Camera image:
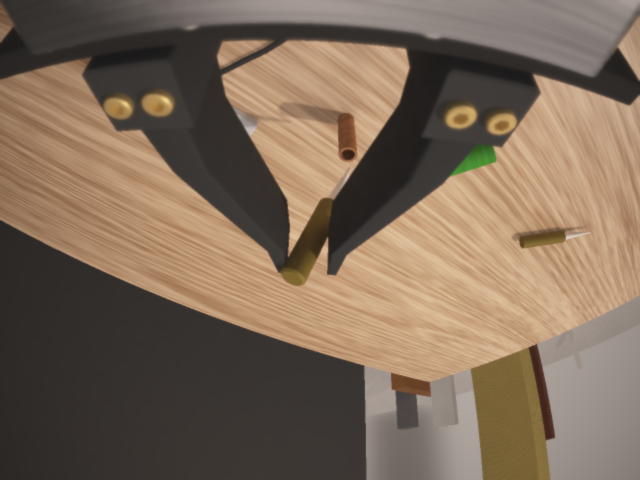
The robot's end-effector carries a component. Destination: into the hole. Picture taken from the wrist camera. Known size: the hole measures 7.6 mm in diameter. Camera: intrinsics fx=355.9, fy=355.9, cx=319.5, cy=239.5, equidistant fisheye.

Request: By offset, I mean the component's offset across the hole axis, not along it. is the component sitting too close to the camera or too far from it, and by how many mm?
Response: too far from the camera, 9.3 mm
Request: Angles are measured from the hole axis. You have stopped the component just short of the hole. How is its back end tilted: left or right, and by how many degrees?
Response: Left, 19°
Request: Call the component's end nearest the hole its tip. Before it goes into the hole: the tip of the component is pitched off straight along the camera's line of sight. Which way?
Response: Away from the lens
